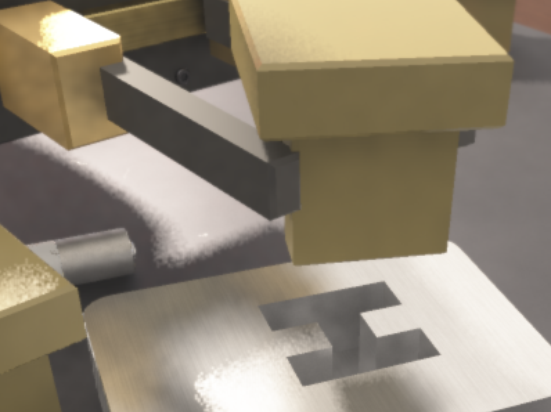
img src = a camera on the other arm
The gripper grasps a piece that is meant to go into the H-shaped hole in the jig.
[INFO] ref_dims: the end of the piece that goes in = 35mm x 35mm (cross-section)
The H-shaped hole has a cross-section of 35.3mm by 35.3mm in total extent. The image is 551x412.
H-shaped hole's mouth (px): [346, 329]
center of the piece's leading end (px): [354, 223]
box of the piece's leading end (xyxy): [274, 188, 442, 264]
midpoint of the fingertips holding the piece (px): [384, 153]
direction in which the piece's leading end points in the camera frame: [-0.04, 0.78, 0.63]
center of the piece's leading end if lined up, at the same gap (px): [348, 237]
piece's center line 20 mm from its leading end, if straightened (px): [356, 144]
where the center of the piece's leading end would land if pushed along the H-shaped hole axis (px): [352, 314]
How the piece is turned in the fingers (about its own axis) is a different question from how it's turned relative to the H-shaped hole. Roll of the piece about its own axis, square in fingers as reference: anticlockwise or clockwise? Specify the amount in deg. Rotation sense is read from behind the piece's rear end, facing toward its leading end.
29 degrees clockwise
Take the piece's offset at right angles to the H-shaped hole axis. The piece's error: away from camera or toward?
Away from the camera.
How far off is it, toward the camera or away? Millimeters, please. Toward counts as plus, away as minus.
-7 mm
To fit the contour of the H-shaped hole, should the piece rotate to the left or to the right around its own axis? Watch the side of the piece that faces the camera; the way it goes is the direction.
right
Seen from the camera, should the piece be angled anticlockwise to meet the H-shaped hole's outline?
Yes
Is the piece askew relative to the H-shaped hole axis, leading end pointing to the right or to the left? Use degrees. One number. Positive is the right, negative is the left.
-1
